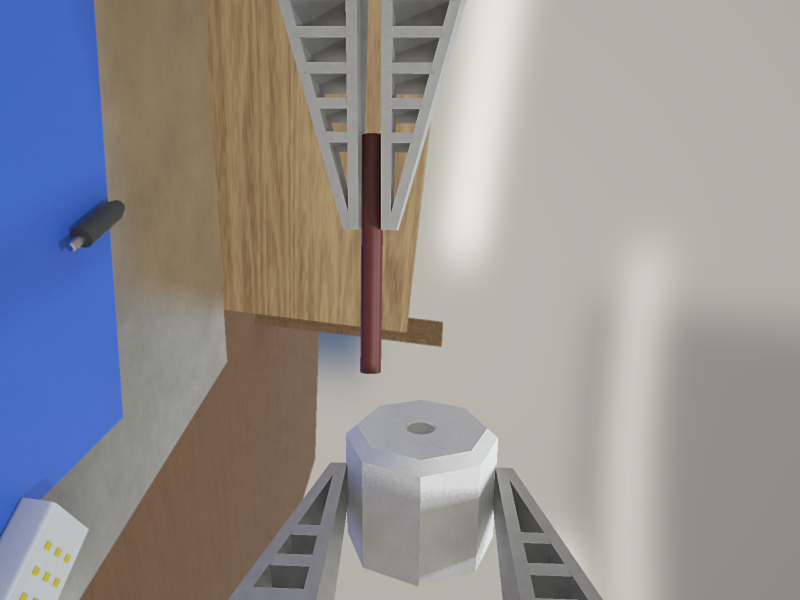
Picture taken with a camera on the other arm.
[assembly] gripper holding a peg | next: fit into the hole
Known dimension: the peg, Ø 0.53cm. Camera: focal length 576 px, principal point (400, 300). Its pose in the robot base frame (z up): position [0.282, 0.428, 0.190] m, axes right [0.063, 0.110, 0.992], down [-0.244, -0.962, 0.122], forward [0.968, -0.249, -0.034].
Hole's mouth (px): (420, 427)
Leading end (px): (370, 371)
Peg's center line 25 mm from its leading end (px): (371, 273)
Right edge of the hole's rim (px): (434, 427)
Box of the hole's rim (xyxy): [406, 420, 434, 433]
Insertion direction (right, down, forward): [-0.01, 0.97, 0.24]
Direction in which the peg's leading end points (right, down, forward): [-0.02, 0.99, 0.12]
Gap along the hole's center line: 2.7 mm

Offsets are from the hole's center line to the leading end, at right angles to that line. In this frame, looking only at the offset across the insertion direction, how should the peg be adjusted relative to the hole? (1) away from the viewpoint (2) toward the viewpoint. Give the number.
2

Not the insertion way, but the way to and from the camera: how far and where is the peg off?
25.3 mm too far from the camera

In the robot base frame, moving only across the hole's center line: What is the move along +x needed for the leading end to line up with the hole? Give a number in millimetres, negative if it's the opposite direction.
-24.4

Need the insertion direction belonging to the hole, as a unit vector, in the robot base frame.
[0.00, -0.99, 0.10]

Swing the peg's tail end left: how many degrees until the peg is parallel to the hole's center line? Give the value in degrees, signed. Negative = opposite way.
+1

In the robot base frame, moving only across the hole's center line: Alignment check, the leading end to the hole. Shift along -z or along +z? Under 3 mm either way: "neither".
+z

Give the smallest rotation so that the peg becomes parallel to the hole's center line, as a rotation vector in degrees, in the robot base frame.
[0, 1, 8]

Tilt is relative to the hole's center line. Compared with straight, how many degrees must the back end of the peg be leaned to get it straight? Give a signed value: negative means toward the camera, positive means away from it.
-8°

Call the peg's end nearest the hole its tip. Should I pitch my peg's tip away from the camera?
Yes.

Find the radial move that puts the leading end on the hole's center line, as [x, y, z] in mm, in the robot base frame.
[-24.4, 1.4, 13.4]
